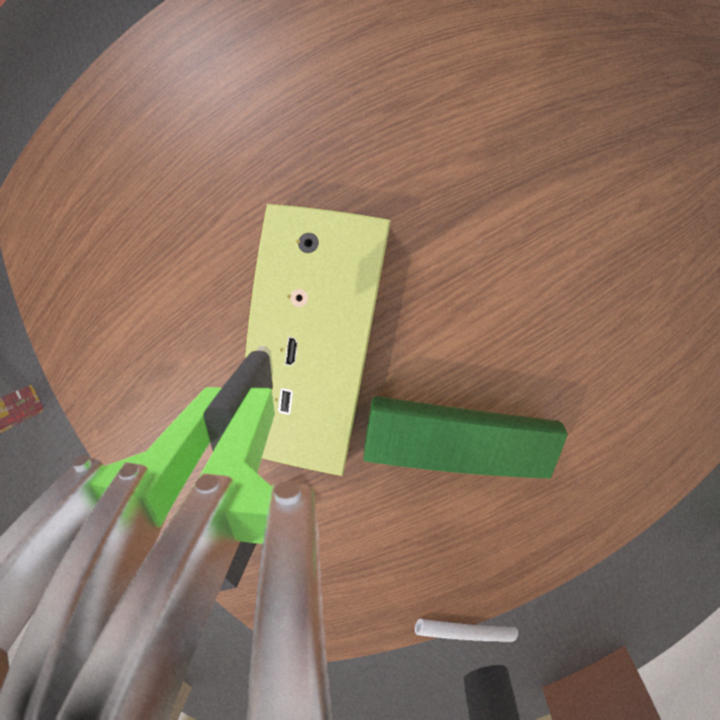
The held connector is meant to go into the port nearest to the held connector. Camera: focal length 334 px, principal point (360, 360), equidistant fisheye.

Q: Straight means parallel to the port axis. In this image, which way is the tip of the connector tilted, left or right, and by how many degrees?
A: Left, 3 degrees

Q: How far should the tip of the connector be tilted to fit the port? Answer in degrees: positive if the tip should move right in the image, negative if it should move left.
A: +3°

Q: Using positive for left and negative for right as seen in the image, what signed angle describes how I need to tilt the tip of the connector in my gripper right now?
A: -3°

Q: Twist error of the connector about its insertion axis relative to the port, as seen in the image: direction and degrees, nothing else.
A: counterclockwise 10°

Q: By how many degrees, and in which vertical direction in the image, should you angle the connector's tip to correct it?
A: 9° down

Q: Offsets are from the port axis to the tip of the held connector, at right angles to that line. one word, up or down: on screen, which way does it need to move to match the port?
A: down
